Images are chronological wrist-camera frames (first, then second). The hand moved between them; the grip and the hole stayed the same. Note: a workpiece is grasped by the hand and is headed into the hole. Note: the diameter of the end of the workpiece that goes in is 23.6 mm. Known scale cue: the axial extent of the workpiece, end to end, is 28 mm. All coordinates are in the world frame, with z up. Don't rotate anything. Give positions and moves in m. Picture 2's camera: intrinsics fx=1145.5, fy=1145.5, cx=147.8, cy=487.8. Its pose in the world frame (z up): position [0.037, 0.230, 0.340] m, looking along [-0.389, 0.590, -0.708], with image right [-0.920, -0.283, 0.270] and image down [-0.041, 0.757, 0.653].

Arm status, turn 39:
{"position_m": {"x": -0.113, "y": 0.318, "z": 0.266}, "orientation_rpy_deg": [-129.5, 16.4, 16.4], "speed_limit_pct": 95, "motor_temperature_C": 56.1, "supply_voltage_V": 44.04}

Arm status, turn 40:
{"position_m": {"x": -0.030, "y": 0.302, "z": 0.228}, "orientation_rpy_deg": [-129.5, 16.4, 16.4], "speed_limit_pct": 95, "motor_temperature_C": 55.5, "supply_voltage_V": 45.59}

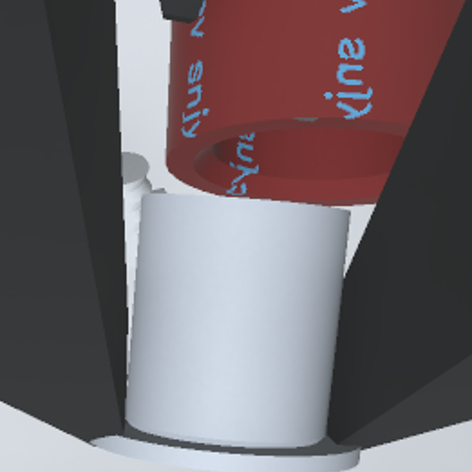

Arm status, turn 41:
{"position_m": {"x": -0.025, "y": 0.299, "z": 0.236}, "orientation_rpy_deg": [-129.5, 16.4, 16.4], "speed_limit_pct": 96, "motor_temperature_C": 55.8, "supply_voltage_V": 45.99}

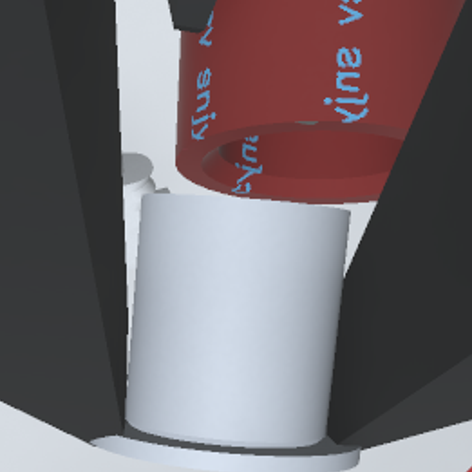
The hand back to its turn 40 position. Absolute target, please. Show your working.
Now at {"x": -0.025, "y": 0.299, "z": 0.236}
Move by {"x": -0.005, "y": 0.003, "z": -0.008}
x: -0.025 - 0.005 = -0.030
y: 0.299 + 0.003 = 0.302
z: 0.236 - 0.008 = 0.228
=> {"x": -0.030, "y": 0.302, "z": 0.228}
